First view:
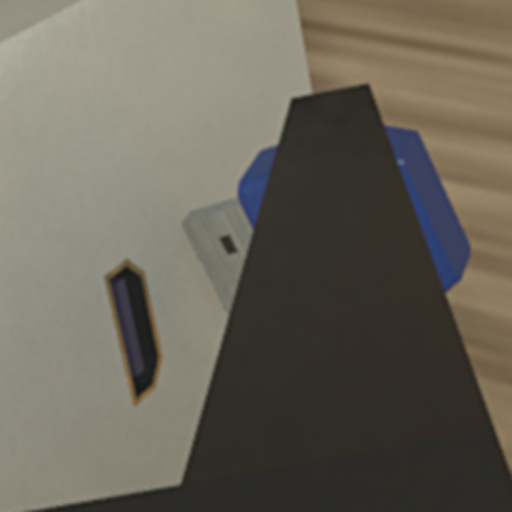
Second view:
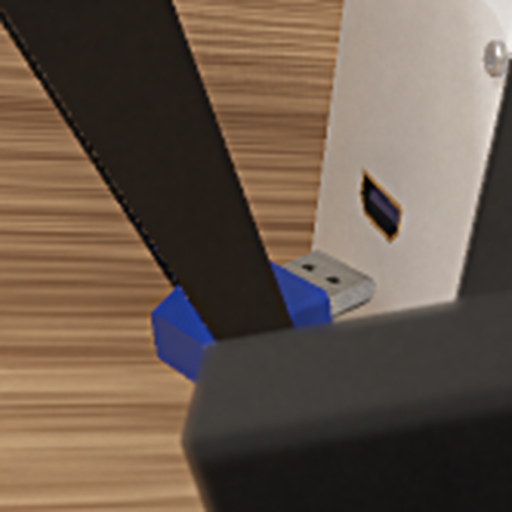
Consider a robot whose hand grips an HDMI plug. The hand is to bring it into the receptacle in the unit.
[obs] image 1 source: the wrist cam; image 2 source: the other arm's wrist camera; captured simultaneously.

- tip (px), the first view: x=214, y=267
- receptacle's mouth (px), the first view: x=136, y=328
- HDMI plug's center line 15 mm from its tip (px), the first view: x=333, y=234
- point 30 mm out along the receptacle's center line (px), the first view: x=379, y=365
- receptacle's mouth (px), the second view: x=379, y=208
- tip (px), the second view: x=347, y=277
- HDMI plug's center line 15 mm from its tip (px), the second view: x=258, y=317
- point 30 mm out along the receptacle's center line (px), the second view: x=177, y=215
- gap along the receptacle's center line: 5.0 mm
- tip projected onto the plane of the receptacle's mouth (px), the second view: x=379, y=275
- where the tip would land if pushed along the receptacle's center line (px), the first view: x=177, y=263

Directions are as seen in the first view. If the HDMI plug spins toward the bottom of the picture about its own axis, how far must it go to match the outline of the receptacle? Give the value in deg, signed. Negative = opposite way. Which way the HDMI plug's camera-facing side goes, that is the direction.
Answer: -4

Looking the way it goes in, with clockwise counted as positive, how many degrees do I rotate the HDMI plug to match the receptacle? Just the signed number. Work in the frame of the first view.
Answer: +4

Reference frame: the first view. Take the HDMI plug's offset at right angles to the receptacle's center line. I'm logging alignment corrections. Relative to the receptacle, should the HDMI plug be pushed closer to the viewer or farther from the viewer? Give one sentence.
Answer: It should be pushed closer to the viewer.

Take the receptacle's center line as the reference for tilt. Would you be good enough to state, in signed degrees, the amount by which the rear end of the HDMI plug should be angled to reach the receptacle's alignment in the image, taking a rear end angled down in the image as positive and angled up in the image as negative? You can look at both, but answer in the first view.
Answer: +20°

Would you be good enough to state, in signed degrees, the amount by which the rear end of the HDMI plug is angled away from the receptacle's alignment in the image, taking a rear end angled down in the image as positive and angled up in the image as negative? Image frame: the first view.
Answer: -20°

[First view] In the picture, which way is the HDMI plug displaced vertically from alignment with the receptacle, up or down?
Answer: Up

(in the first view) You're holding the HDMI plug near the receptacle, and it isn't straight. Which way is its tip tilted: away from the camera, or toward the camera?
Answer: toward

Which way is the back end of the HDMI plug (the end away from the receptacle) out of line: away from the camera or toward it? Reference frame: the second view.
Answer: Toward it

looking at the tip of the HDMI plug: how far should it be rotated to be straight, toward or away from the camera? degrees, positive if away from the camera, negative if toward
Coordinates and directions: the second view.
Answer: -9°

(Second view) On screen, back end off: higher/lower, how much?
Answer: Lower, 18°
